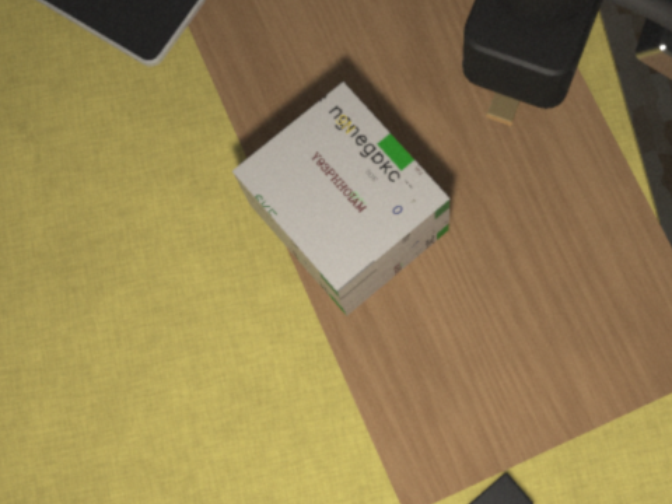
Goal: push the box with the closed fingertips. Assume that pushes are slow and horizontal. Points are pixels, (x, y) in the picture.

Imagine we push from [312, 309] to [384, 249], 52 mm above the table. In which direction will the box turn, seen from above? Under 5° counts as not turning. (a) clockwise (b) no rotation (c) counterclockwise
c
